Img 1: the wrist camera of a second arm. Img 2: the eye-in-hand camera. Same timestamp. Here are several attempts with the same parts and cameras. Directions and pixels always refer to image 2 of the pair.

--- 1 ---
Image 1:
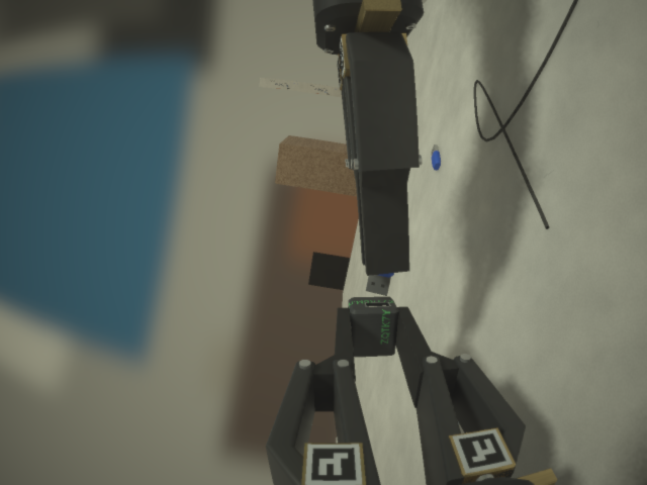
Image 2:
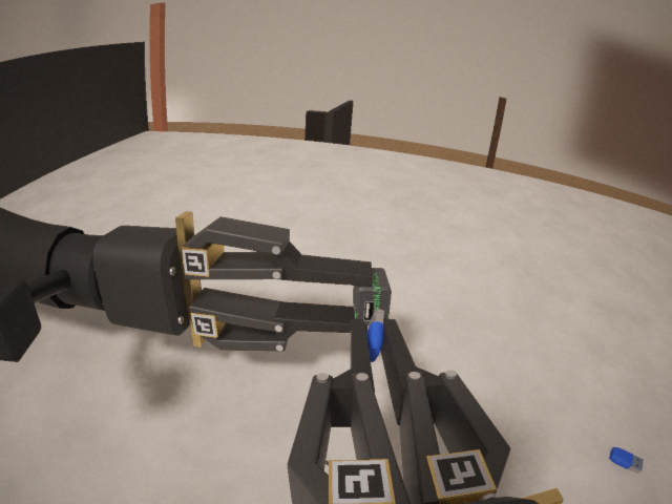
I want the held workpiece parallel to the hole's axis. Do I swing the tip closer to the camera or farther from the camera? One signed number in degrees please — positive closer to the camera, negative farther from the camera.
-4

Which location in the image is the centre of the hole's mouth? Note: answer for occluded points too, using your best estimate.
[369, 311]

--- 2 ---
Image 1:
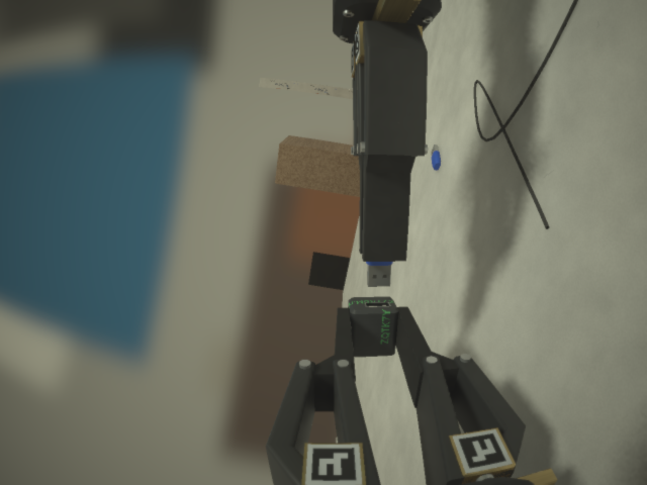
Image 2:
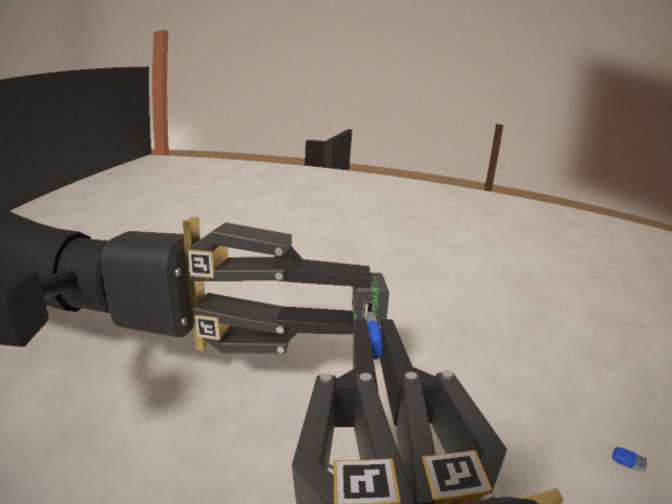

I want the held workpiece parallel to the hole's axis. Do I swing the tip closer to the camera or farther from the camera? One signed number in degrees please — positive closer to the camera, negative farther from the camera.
0

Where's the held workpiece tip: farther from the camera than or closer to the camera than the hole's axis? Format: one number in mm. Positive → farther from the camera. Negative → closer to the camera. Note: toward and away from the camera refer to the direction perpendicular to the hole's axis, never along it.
0

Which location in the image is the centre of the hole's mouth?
[367, 312]

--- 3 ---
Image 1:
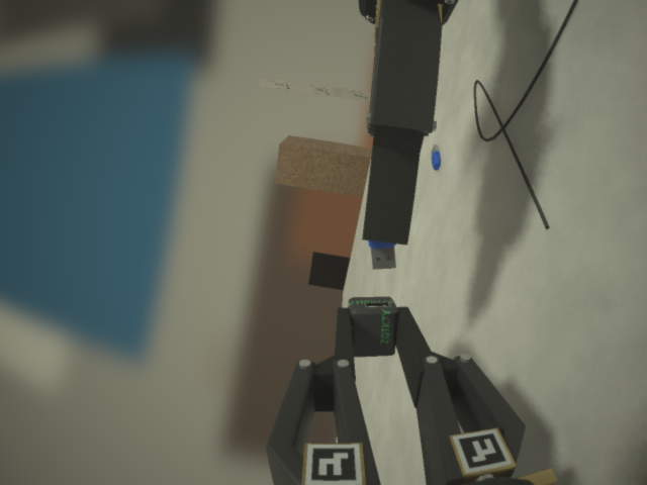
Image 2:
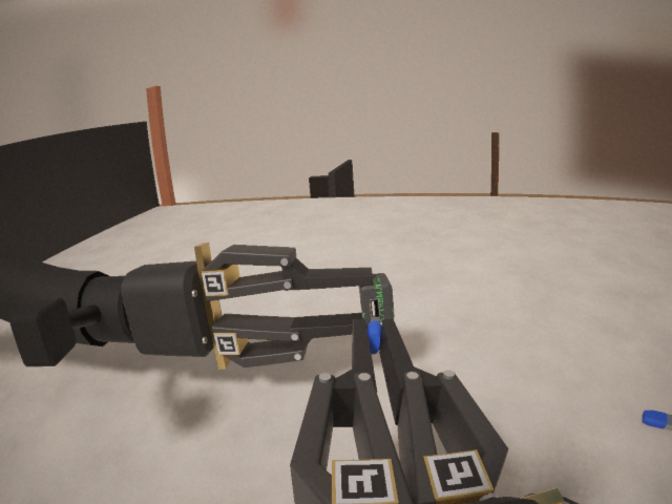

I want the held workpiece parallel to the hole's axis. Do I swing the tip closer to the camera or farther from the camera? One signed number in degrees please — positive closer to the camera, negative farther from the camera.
9

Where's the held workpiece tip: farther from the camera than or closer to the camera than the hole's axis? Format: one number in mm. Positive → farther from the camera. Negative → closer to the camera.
2

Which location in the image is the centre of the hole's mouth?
[374, 308]

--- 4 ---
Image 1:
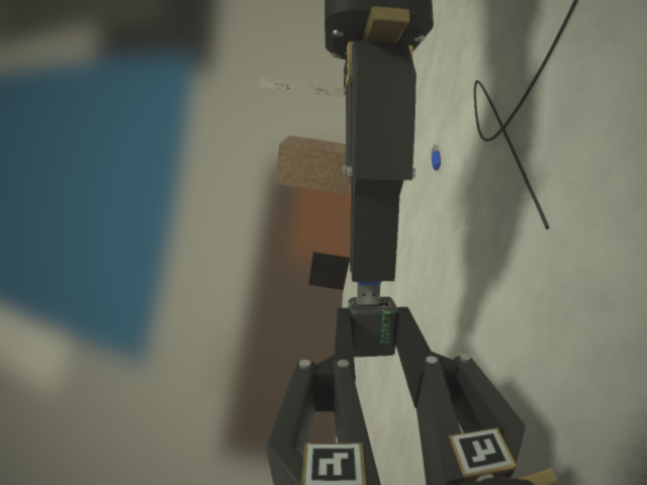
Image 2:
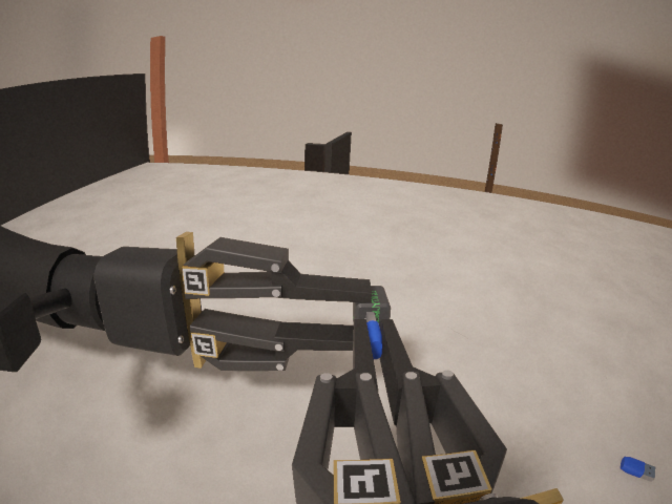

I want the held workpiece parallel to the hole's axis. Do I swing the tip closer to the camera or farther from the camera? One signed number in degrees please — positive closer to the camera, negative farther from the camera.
0

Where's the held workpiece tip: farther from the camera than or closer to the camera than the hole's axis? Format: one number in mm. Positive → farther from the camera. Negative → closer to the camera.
-5

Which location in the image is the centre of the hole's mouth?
[369, 328]
